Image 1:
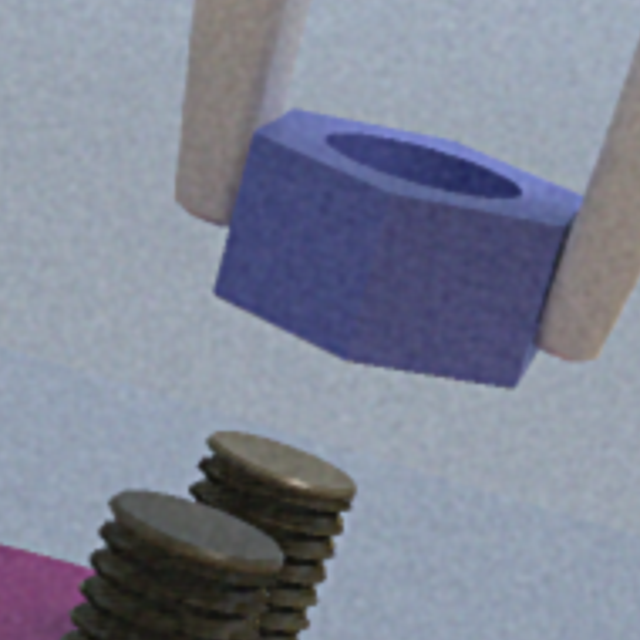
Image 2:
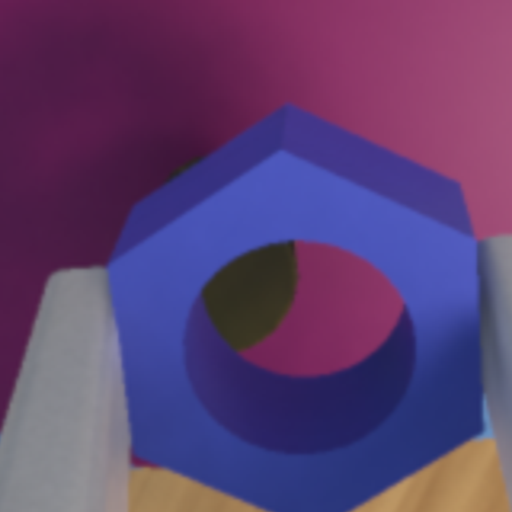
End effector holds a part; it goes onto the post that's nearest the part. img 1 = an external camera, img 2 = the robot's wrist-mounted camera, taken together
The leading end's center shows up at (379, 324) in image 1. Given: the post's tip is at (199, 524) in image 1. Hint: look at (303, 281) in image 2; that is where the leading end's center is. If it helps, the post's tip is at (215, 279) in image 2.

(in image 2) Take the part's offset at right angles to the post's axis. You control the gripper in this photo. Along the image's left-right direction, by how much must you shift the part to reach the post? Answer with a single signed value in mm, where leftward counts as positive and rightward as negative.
+9.5 mm

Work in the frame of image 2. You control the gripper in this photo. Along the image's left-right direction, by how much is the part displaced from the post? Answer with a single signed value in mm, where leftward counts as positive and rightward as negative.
-9.5 mm

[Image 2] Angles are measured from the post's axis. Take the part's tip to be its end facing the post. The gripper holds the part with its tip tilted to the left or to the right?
The tip is tilted to the right.
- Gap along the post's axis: 25.5 mm
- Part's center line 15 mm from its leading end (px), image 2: (300, 341)
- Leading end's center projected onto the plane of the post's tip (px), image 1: (296, 549)

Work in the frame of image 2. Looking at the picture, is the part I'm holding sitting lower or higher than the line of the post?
higher

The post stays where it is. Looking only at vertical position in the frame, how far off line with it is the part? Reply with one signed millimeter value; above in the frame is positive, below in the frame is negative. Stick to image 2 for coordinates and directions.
+6.2 mm

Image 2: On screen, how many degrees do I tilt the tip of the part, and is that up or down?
6°, down

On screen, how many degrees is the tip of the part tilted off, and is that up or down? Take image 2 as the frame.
6°, up
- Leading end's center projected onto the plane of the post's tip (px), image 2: (295, 227)
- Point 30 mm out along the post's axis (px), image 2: (208, 356)
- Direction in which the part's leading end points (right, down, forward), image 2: [0.01, -0.34, 0.94]
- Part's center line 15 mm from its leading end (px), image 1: (418, 184)
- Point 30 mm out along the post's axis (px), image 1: (295, 252)
